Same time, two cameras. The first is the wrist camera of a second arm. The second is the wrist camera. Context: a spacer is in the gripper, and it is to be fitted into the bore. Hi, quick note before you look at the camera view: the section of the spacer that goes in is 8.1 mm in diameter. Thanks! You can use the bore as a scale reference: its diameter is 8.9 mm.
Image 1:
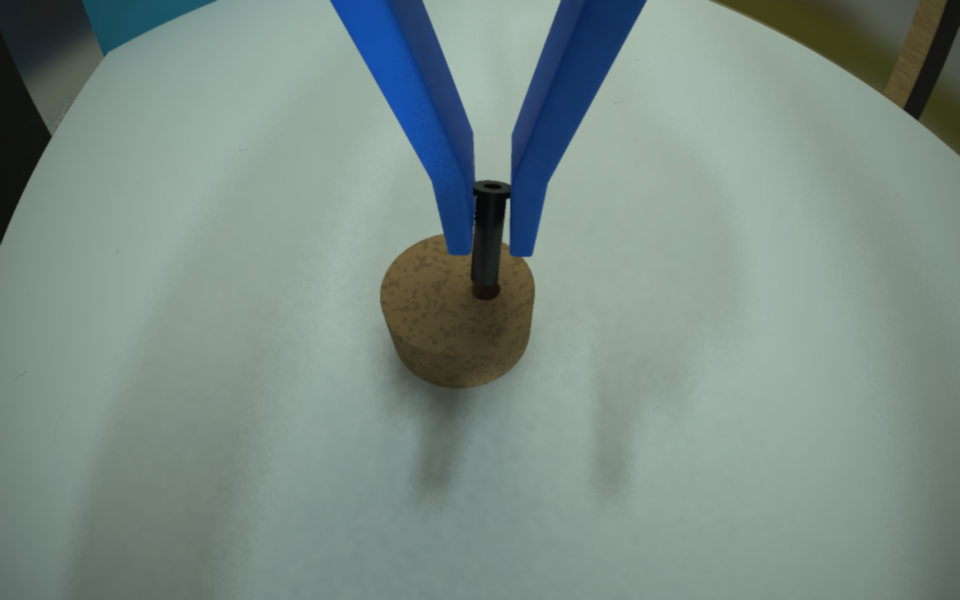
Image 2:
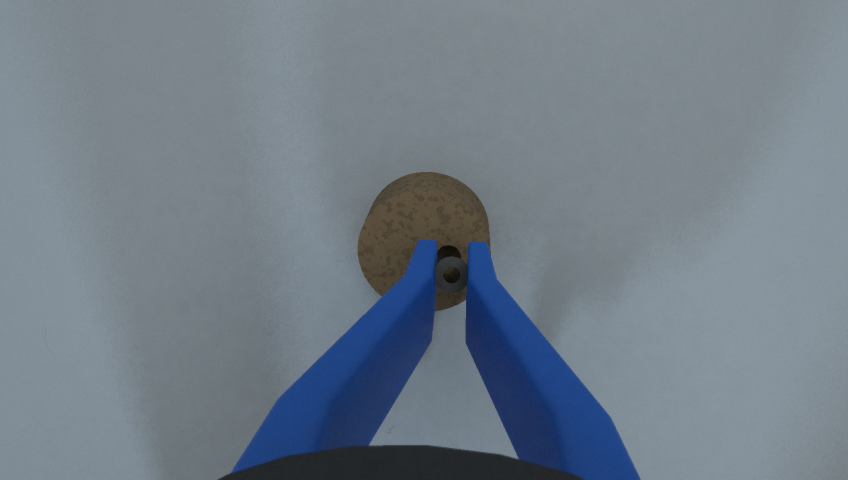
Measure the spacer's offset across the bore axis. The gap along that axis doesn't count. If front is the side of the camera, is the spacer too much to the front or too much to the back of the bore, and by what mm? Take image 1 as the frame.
Too much to the front, 0.8 mm.
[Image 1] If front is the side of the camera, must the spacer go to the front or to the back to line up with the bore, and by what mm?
To the back, 0.8 mm.
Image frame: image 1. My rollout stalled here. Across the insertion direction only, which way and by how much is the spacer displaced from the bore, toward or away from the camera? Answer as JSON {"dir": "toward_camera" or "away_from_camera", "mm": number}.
{"dir": "toward_camera", "mm": 0.8}
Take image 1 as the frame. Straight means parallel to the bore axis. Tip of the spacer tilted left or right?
Left
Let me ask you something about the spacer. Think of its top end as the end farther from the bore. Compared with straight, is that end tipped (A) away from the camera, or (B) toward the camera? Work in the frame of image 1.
A
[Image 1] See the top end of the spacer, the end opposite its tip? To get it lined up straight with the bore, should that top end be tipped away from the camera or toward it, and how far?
Toward the camera, 20 degrees.
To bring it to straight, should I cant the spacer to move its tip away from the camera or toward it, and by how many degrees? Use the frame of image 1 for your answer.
Tip away from the camera, 20°
